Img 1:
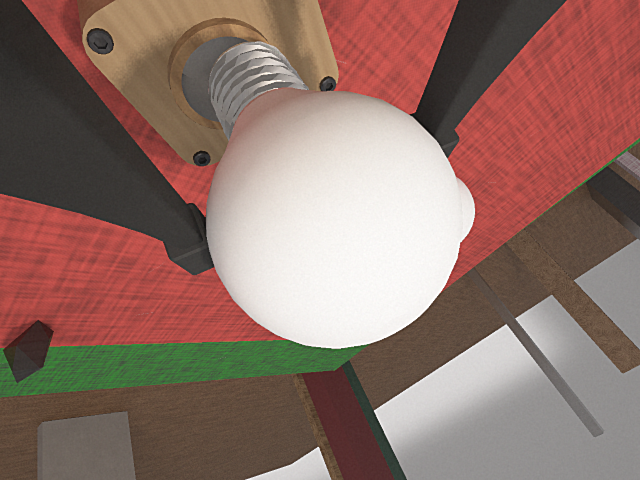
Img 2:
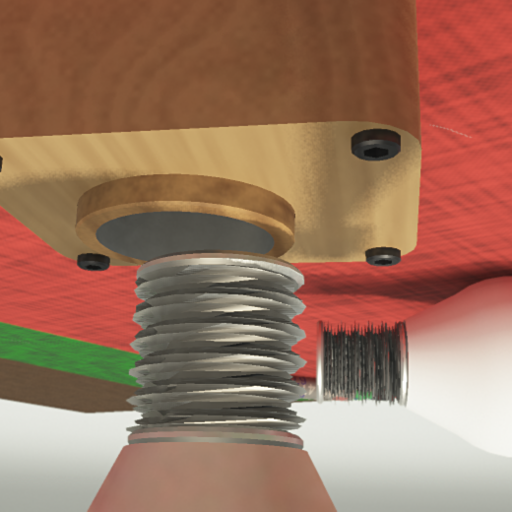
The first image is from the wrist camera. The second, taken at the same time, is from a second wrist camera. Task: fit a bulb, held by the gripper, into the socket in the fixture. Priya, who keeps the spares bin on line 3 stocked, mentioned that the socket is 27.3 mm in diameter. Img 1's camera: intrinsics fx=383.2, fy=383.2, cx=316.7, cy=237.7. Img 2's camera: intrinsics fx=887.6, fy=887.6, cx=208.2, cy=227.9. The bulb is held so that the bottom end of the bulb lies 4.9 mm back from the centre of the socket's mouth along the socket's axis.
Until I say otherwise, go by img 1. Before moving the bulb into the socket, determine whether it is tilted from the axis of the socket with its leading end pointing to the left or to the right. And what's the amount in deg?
left, 1°
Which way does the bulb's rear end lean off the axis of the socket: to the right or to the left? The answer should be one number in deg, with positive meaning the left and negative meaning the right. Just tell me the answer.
-1
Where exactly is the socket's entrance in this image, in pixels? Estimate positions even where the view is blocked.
(228,83)
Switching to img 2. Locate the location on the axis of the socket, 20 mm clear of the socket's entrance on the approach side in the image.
(178,371)
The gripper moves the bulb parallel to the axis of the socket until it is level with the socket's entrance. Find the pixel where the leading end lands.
(221,241)
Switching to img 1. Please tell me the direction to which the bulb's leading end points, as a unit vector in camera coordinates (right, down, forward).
[-0.41, -0.74, 0.54]
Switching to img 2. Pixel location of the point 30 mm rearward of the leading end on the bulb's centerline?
(214,479)
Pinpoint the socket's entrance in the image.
(185,241)
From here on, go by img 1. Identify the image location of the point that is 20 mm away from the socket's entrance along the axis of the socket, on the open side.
(247,120)
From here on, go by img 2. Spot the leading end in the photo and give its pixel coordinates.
(219,272)
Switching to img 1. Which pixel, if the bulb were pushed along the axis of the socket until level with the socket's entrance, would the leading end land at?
(244,75)
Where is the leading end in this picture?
(249,83)
